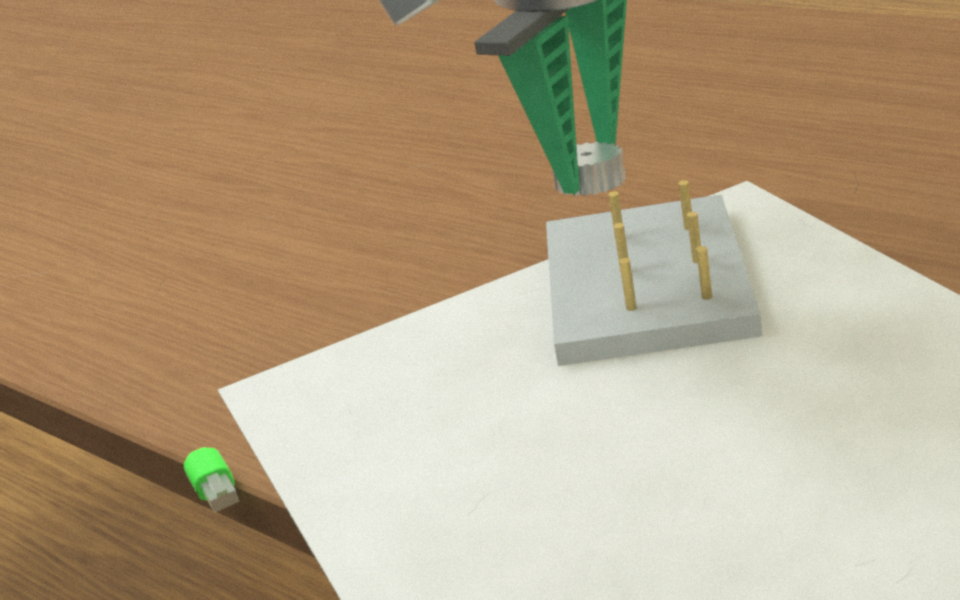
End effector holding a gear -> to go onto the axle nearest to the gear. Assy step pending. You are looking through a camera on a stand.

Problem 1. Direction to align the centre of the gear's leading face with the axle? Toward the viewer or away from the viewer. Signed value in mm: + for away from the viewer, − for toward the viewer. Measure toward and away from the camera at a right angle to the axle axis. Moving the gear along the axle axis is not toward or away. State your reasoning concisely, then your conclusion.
Bottom at [589, 183], axle at [624, 260]
Gap along the axis ≈ 39.5 mm
Pushed straight on, it lands at [601, 257]
Its miss has a component of 7.0 px away from the viewer
Scale that way ≈ 1.01 px/mm
Offset = 7.0 / 1.01 = 6.9 mm
Answer: -6.9

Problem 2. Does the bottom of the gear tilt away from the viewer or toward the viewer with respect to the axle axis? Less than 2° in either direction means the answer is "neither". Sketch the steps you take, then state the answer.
If it were straight, the gear would be seen about 65° from end-on
It's seen about 70° from end-on
Its back end leans 70 - 65 = 5° away from the viewer, so its bottom points toward the viewer
Answer: Toward
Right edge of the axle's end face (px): [629, 259]
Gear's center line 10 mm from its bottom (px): [587, 162]
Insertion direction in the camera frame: [0.18, 0.85, 0.49]
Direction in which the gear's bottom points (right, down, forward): [0.15, 0.90, 0.40]
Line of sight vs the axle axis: 61°
